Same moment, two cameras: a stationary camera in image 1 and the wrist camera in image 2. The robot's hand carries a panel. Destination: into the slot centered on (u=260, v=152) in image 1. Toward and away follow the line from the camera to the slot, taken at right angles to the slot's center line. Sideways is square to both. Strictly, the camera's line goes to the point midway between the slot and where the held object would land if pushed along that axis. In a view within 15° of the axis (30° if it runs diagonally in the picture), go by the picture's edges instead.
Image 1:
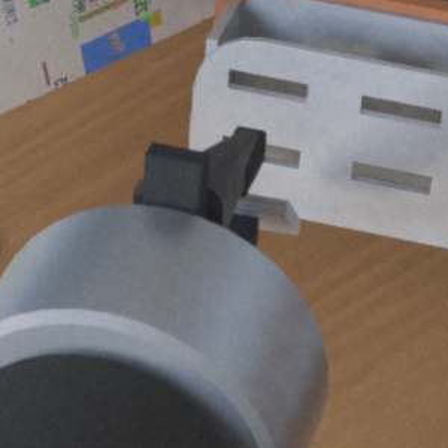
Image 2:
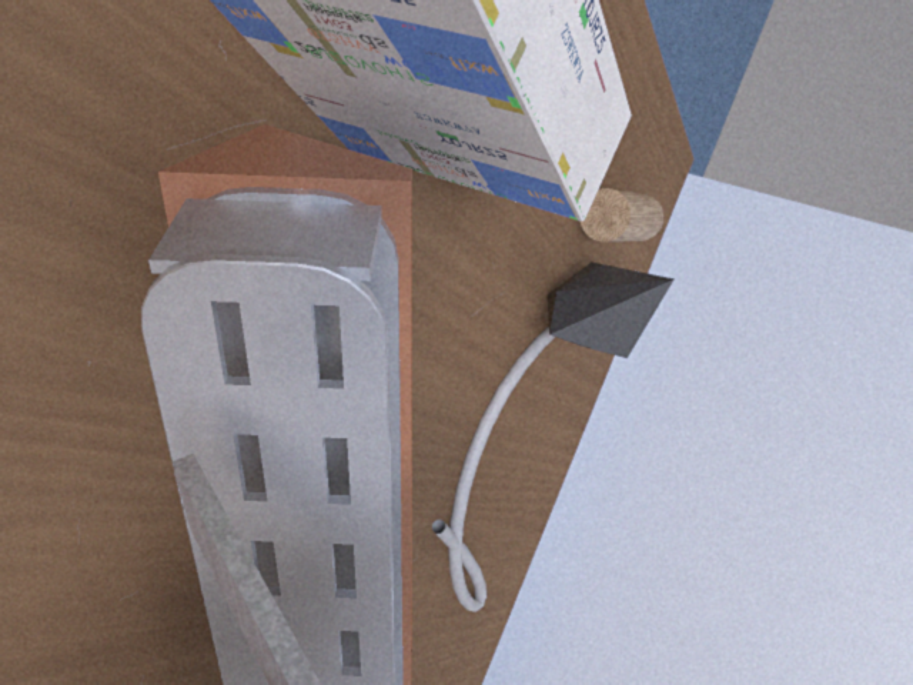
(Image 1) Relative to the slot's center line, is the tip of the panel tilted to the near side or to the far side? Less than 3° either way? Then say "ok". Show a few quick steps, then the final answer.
Tip at [261, 222]
50 mm back along its center line: [250, 208]
If it were straight, that would be at [214, 325]
The difference has a component of 99.7 px to the near side
At about 3.51 px/mm, that's 99.7 / 3.51 = 28.4 mm
Its back end leans asin(28.4 / 50) = 35° that way, so its tip points to the far side
Final answer: far side
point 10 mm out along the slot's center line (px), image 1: [252, 169]
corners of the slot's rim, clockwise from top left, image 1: [222, 135], [300, 150], [298, 169], [221, 153]
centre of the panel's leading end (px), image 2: [191, 492]
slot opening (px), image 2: [231, 344]
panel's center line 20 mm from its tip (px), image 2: [234, 573]
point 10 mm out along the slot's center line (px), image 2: [219, 374]
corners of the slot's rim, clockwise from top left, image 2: [210, 301], [239, 302], [251, 385], [224, 384]
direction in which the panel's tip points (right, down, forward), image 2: [-0.55, -0.57, 0.61]
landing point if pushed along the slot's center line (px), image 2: [234, 376]
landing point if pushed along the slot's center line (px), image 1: [290, 159]
